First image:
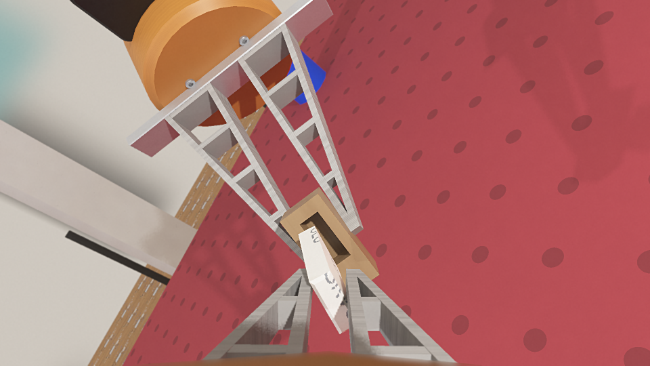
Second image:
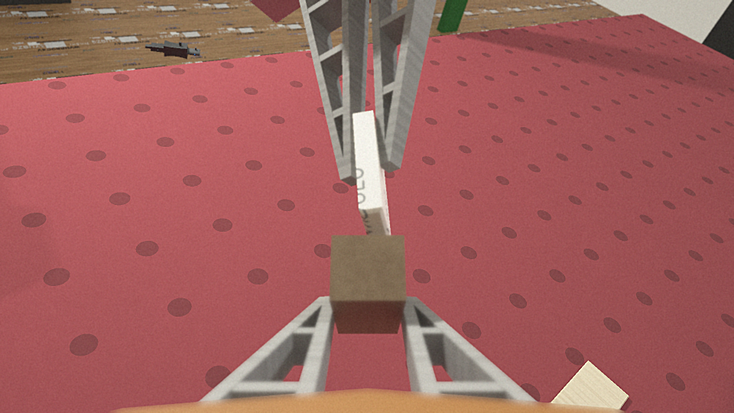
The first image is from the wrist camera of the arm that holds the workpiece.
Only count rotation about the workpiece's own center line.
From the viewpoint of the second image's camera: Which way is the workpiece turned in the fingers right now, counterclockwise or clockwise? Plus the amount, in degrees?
clockwise, 27°
